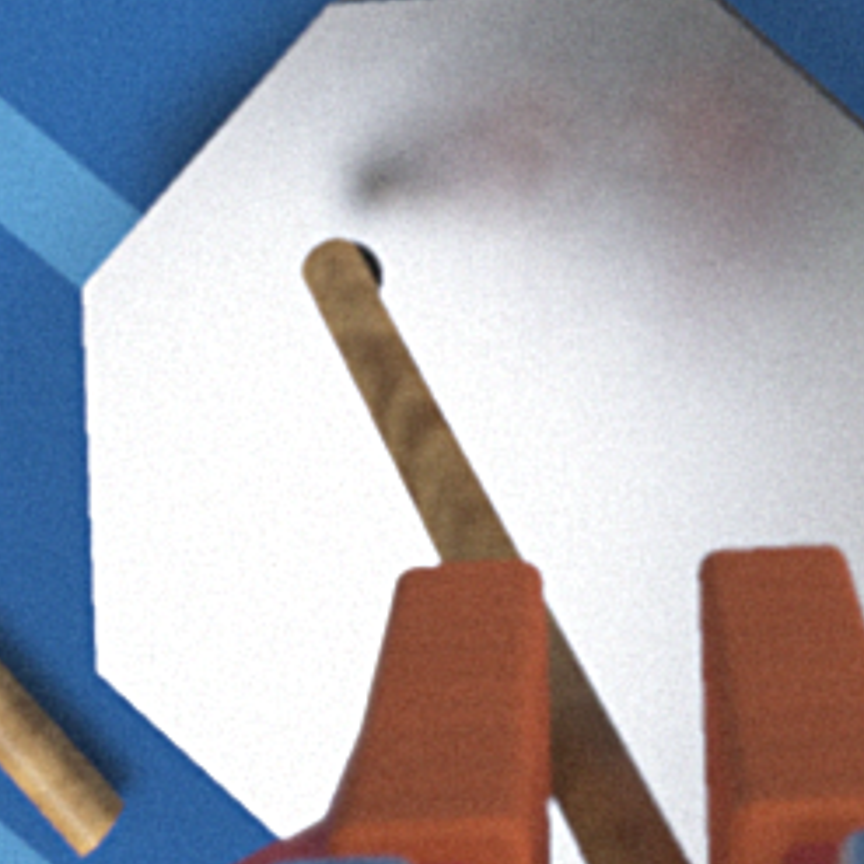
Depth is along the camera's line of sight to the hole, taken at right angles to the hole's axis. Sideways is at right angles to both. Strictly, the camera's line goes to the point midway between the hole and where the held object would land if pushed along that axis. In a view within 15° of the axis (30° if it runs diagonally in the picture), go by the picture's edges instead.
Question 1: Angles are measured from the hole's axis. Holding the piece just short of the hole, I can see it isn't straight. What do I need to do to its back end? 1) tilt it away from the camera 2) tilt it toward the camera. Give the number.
2
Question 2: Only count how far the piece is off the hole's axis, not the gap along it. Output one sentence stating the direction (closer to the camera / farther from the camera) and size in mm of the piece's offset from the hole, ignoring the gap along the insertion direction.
The piece is 2.9 mm closer to the camera.
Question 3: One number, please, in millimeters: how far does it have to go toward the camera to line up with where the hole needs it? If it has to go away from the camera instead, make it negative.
-2.9 mm
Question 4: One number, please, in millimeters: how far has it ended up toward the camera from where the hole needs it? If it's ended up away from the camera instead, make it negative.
+2.9 mm
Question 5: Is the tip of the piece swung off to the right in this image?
No.
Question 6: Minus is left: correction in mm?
2.1 mm
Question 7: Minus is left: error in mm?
-2.1 mm
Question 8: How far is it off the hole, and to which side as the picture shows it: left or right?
2.1 mm to the left
